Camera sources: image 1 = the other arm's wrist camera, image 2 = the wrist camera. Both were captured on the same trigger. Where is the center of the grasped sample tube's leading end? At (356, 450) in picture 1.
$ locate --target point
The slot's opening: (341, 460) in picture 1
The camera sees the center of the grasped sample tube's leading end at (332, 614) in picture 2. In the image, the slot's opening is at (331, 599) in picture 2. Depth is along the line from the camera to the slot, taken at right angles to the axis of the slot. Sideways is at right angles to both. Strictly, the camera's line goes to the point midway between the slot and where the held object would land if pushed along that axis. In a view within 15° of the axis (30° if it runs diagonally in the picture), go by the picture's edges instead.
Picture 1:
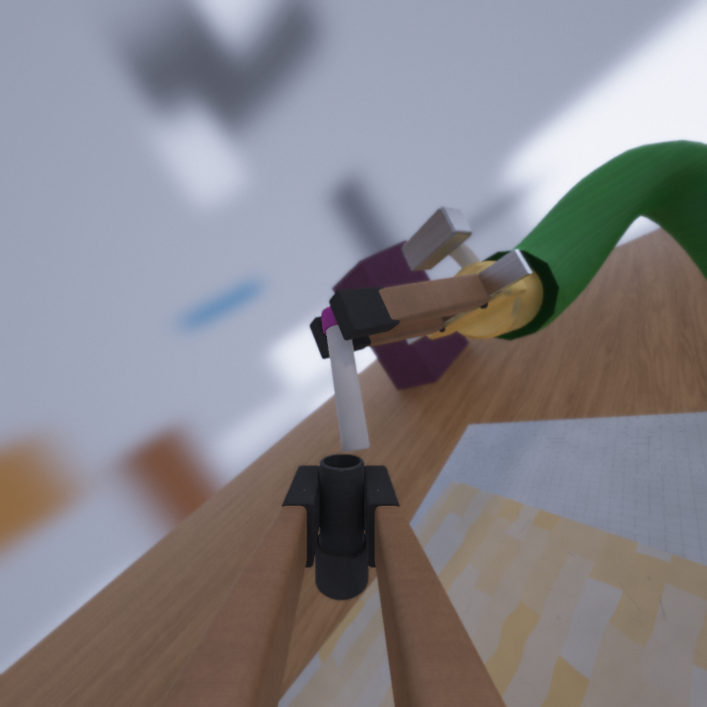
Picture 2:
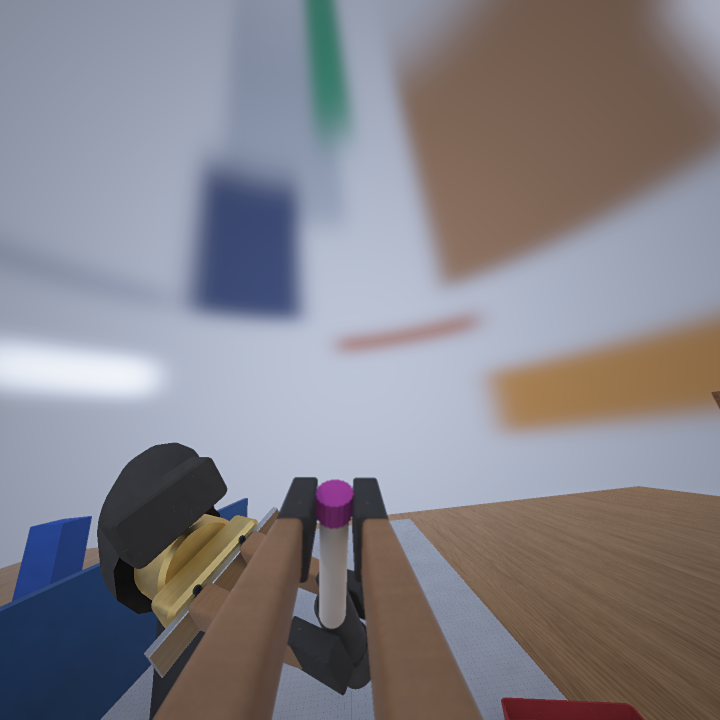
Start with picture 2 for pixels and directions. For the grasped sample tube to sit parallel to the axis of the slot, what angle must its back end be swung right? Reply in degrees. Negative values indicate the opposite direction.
-16.4
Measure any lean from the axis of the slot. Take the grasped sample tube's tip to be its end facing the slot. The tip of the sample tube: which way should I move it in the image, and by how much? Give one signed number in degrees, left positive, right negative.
-16.4°
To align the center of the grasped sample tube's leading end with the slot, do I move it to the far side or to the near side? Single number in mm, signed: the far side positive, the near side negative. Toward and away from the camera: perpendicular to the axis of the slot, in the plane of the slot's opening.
7.6
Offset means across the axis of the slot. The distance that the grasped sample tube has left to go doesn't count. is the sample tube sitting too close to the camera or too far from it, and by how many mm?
too close to the camera, 7.6 mm
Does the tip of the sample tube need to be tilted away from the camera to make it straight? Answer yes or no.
no
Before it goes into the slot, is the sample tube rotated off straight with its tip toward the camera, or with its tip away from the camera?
It's rotated with its tip away from the camera.
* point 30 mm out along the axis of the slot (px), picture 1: (342, 380)
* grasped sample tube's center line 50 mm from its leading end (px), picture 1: (339, 336)
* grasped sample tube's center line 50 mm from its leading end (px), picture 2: (334, 519)
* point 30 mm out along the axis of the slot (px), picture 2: (308, 550)
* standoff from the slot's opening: 2.3 mm
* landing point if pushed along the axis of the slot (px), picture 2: (334, 618)
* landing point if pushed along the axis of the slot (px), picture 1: (356, 455)
